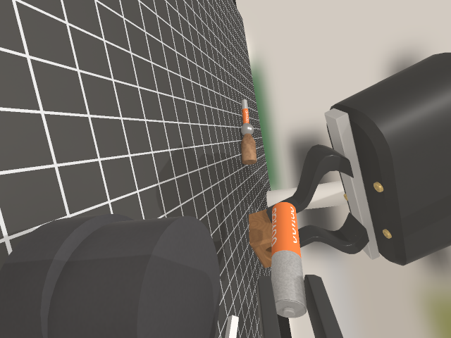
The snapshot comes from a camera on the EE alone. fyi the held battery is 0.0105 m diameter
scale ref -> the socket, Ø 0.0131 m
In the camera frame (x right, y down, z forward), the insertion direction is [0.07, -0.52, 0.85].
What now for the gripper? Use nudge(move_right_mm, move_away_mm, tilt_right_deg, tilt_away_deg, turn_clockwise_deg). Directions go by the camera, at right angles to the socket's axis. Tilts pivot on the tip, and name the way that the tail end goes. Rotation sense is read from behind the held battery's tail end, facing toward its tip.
nudge(-7.2, 33.7, 6, 1, 0)
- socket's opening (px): (276, 253)
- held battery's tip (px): (283, 210)
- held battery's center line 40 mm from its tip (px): (288, 296)
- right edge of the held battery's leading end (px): (295, 209)
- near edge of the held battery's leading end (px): (282, 201)
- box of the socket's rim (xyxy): [264, 245, 288, 261]
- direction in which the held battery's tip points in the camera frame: [0.18, -0.53, 0.83]
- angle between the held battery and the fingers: 9 deg
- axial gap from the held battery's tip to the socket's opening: 3.4 mm
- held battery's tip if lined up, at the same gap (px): (277, 259)
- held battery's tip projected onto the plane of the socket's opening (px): (282, 205)
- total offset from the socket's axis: 34.5 mm
